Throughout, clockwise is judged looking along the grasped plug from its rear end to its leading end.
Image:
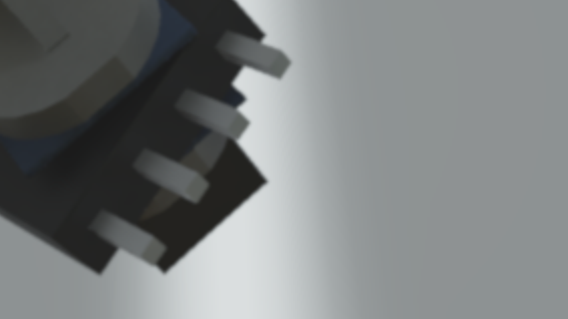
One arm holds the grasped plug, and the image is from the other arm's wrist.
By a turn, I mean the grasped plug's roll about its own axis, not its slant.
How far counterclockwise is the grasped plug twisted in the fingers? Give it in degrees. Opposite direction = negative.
-5
